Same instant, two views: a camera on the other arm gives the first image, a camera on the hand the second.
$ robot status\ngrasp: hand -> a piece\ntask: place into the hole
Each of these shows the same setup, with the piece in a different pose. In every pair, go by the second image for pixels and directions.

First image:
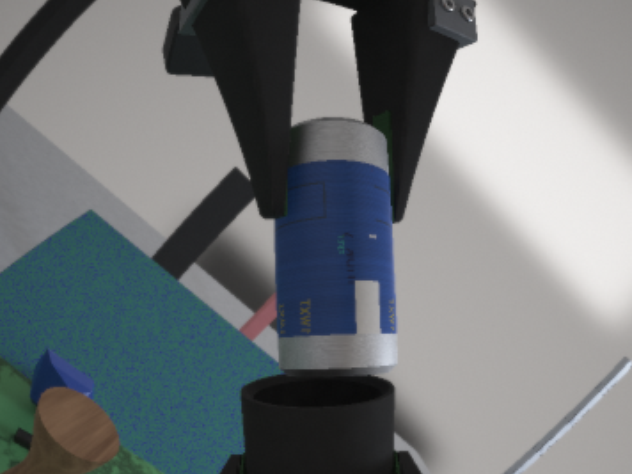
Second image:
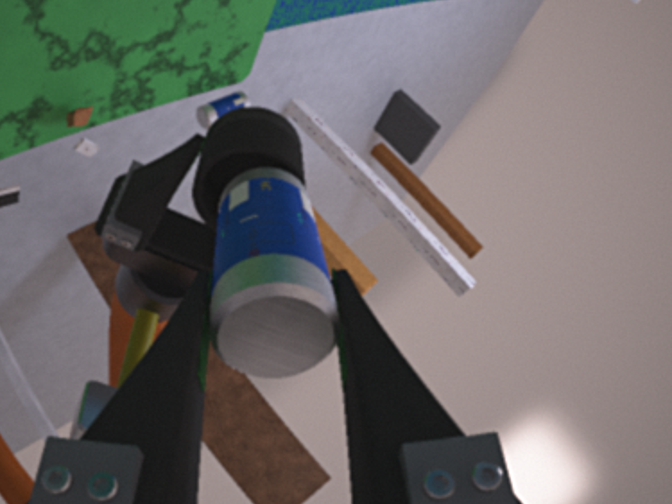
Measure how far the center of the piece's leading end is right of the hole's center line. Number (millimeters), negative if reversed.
5.5

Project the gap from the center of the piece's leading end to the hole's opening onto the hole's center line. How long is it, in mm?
3.3 mm

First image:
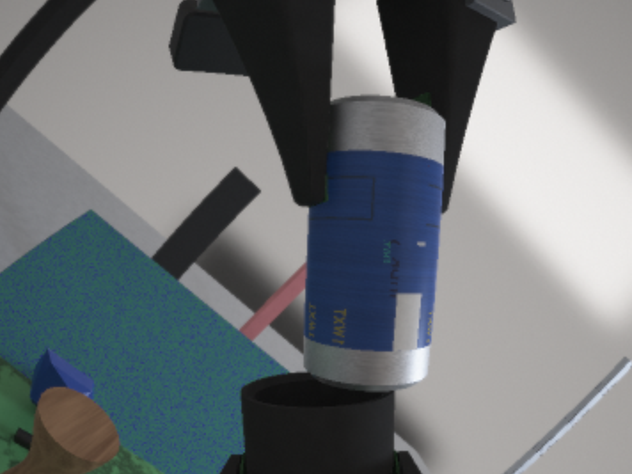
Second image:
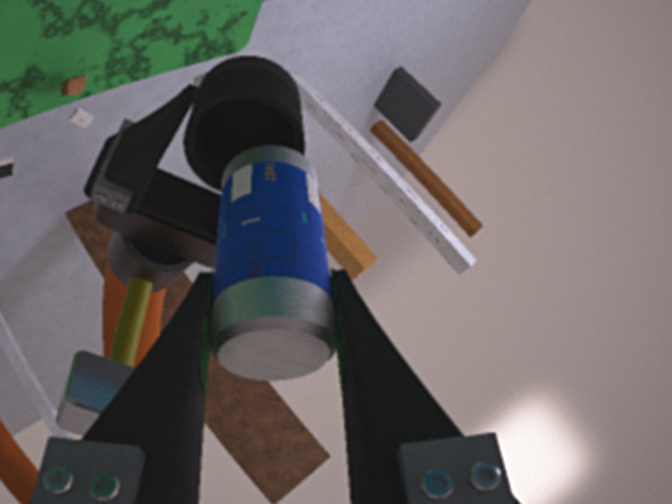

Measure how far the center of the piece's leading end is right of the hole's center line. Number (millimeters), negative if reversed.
8.8

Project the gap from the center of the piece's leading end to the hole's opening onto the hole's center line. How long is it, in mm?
4.0 mm
